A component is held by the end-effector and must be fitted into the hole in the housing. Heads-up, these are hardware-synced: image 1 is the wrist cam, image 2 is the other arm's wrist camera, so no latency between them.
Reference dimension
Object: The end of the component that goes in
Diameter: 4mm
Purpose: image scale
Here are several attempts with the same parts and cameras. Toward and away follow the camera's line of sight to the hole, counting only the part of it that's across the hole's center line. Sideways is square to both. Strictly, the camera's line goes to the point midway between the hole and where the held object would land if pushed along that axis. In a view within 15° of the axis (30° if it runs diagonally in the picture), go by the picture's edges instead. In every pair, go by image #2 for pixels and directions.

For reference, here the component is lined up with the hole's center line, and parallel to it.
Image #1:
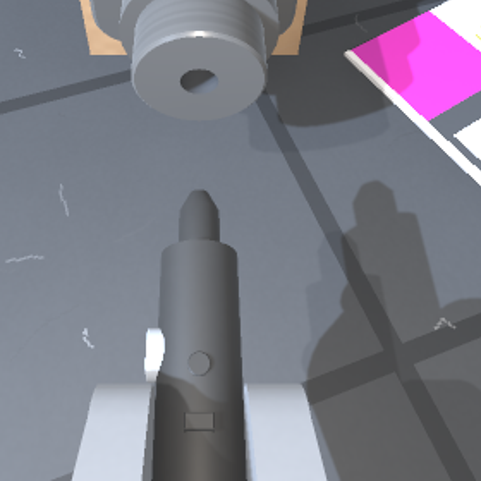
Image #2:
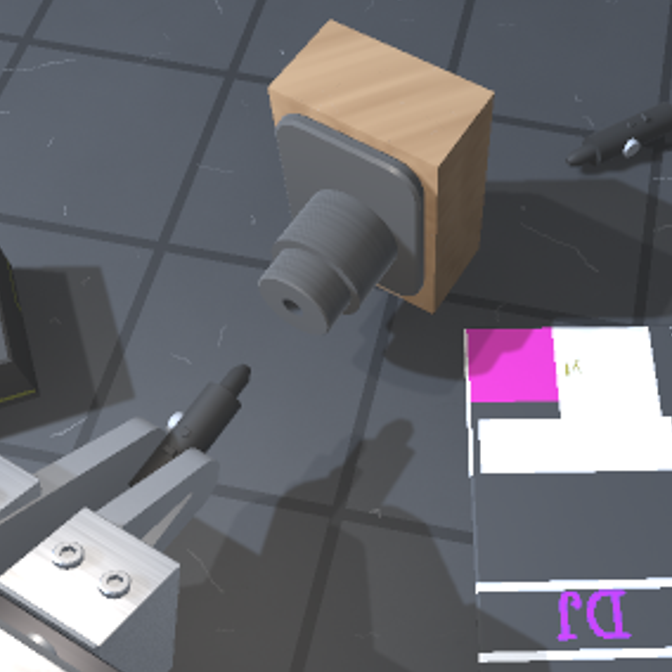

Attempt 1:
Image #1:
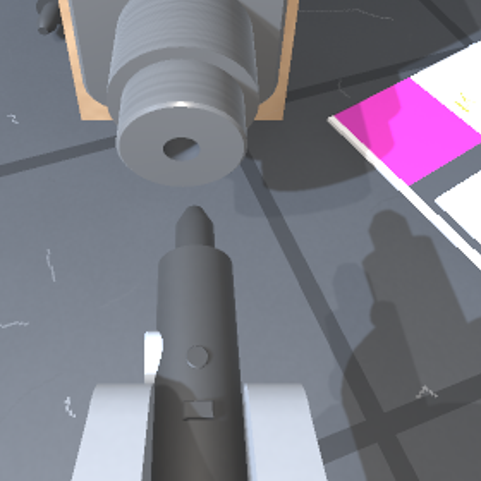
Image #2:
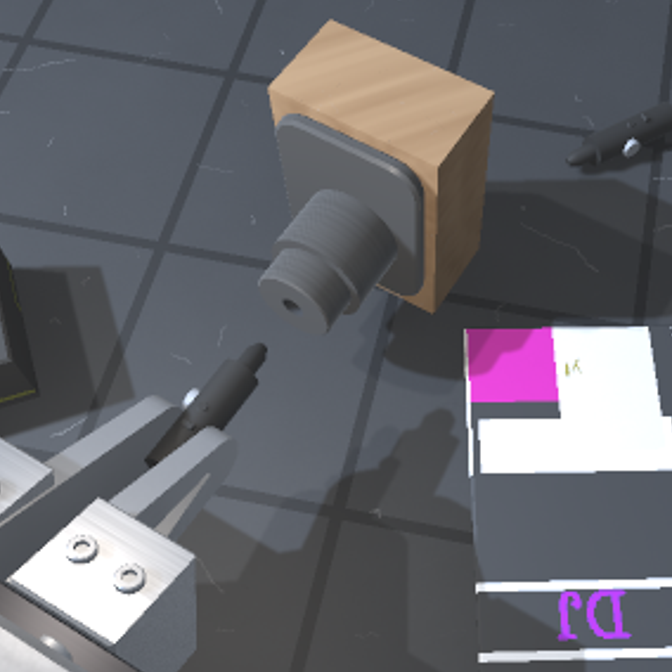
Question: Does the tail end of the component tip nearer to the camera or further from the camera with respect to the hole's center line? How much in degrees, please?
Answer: 4° nearer

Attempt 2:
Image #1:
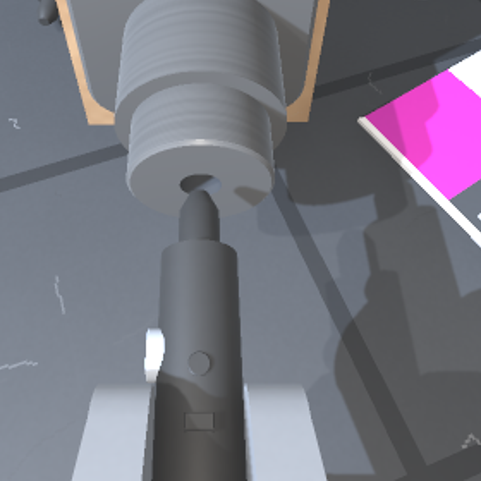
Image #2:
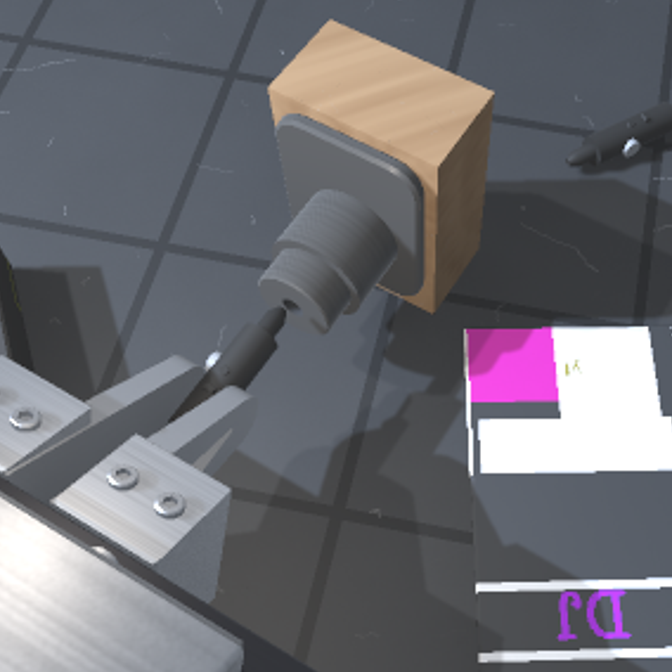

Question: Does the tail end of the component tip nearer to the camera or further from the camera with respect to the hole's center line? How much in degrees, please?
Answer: 0°

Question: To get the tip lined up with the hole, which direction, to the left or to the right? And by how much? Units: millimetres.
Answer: 1.3 mm right

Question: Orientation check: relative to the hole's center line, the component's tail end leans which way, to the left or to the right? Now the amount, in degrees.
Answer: 0°
